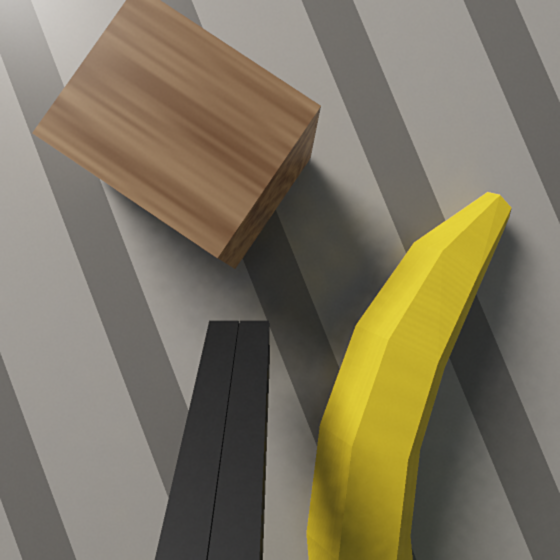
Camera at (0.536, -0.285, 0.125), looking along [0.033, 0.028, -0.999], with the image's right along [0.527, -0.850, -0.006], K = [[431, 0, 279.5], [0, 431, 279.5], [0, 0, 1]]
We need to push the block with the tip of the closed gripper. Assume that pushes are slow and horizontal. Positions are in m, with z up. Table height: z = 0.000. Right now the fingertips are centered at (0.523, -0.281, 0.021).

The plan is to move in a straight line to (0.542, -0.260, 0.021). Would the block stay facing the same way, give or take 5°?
Yes.
